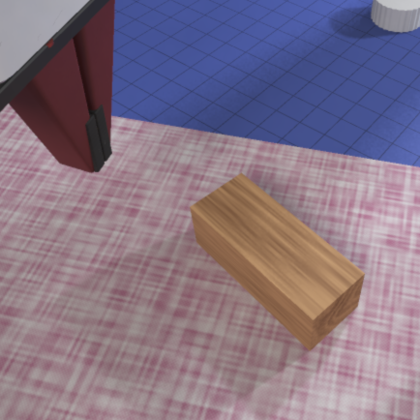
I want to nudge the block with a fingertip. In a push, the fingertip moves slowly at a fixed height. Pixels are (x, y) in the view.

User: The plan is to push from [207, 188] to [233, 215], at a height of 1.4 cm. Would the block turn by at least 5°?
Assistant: No
